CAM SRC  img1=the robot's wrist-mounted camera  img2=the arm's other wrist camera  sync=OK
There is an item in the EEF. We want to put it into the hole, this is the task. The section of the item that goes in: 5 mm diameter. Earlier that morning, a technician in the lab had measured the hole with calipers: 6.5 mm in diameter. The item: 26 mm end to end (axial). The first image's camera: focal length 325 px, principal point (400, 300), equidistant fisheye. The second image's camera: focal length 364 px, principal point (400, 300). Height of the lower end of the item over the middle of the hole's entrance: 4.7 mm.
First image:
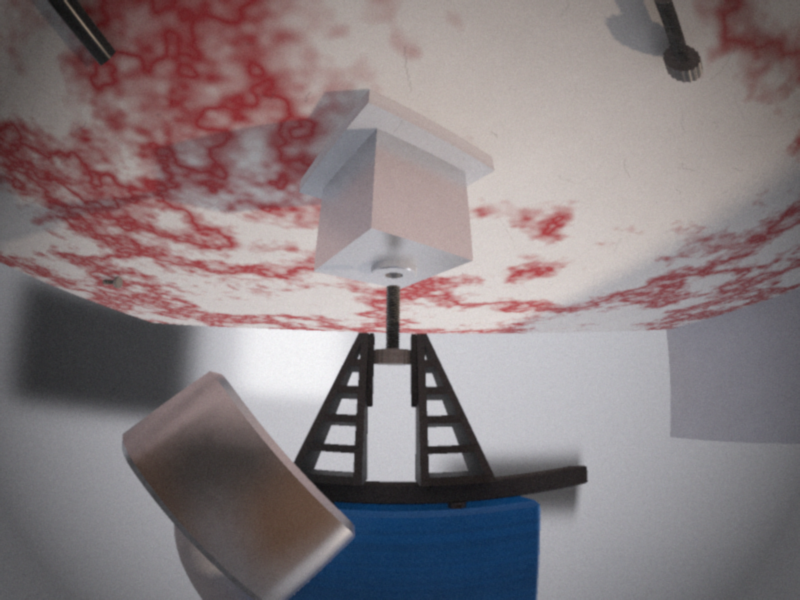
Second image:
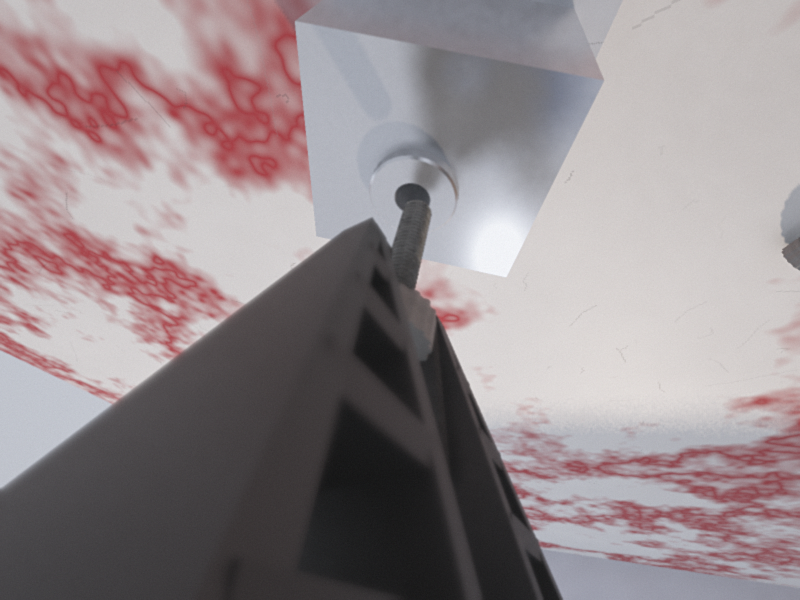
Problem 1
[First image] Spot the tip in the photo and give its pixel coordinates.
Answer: (393, 286)

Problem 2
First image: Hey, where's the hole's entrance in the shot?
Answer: (393, 275)

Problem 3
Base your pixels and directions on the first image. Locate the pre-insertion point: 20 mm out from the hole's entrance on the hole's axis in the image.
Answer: (393, 332)

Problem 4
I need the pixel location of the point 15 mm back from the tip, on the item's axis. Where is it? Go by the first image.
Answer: (392, 330)

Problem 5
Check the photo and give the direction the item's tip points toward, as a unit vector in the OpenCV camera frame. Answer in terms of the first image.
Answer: [0.01, -0.97, 0.25]

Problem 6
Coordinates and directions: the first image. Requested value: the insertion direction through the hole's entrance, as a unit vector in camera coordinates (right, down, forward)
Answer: [0.01, -0.97, 0.25]

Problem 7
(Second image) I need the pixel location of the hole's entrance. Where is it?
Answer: (412, 199)

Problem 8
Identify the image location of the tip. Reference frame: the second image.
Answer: (417, 211)

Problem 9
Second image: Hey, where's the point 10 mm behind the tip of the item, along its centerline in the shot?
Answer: (406, 252)

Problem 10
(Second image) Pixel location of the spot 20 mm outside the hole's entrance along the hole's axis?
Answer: (388, 280)

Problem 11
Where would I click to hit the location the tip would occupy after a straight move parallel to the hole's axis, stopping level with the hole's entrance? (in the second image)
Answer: (421, 195)

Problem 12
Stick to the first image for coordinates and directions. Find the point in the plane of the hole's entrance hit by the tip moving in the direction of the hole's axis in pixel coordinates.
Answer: (393, 273)

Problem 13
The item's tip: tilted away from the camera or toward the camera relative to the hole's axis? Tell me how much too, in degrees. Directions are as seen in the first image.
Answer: 0 deg

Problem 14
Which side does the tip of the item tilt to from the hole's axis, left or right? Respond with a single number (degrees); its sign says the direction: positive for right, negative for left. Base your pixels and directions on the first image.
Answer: 0
